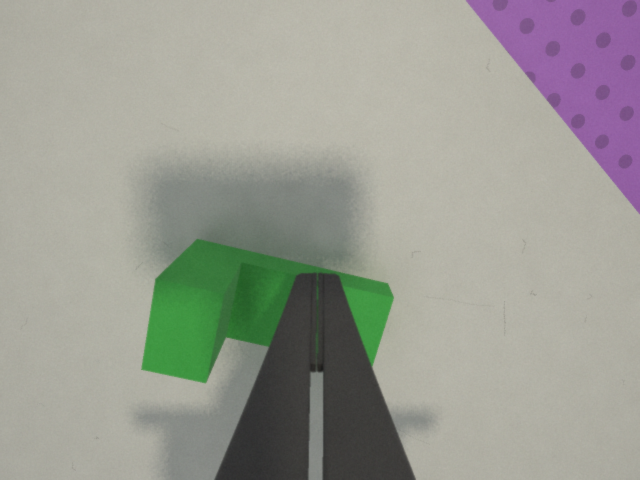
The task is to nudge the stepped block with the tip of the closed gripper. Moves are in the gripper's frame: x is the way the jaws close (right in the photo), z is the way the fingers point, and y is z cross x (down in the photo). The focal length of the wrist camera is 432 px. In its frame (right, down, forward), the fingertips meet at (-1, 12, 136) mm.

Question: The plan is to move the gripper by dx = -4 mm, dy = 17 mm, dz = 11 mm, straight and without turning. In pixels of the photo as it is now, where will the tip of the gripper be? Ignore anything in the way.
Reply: (306, 282)

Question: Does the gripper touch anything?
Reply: No
